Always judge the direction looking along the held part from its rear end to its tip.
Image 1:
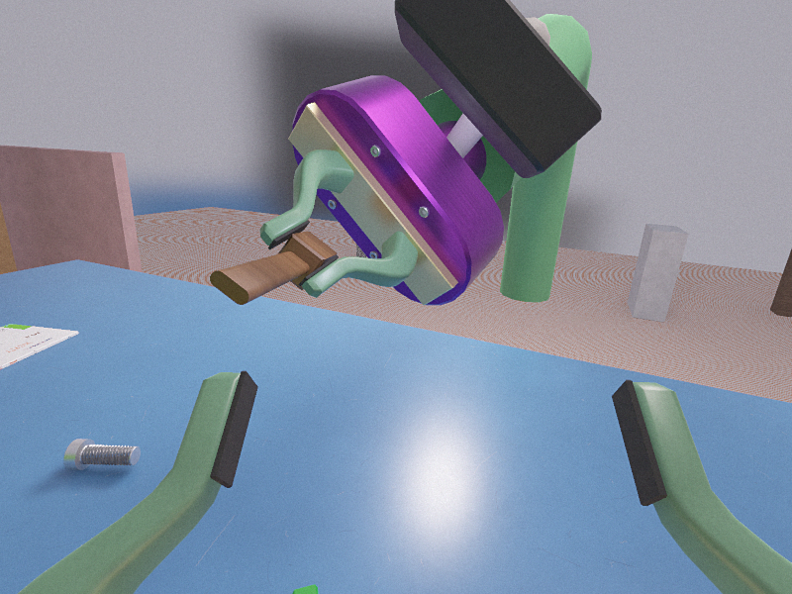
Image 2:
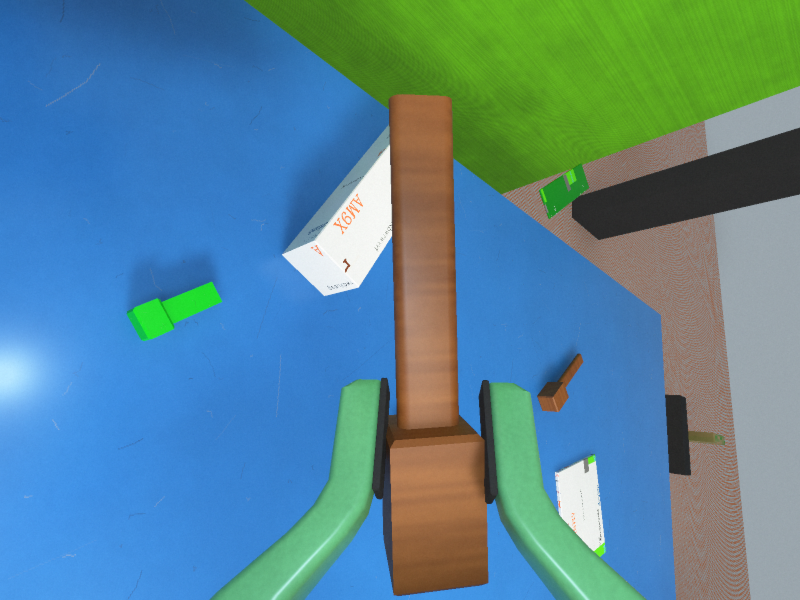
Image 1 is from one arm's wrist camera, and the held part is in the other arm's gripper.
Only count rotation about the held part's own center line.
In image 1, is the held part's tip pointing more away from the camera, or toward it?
toward

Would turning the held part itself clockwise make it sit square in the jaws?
no

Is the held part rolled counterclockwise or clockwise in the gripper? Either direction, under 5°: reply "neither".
clockwise
